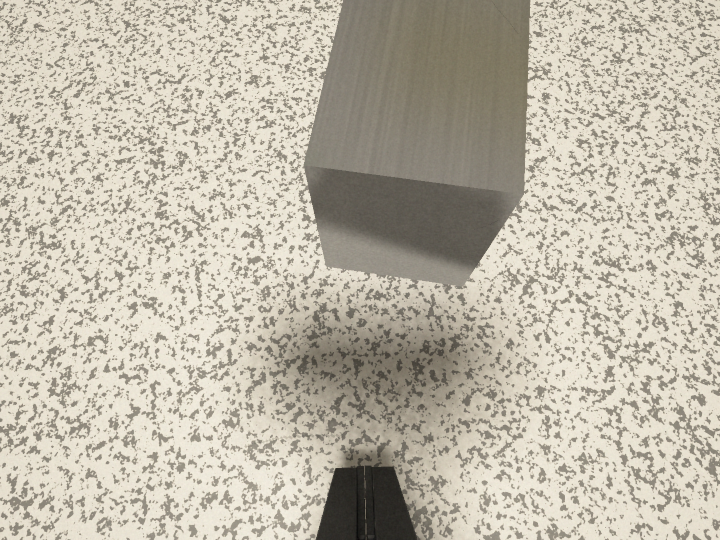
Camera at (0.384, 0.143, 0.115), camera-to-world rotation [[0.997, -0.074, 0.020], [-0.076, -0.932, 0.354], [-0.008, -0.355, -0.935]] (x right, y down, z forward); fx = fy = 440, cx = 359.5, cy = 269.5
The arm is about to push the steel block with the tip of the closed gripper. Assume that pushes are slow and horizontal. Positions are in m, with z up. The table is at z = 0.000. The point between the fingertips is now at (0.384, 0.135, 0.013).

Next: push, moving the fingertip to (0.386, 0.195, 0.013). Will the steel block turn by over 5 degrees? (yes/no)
yes

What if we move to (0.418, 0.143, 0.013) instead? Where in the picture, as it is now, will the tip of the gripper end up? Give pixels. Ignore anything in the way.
(517, 425)

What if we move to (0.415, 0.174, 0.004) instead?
(471, 298)

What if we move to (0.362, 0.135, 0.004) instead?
(269, 481)
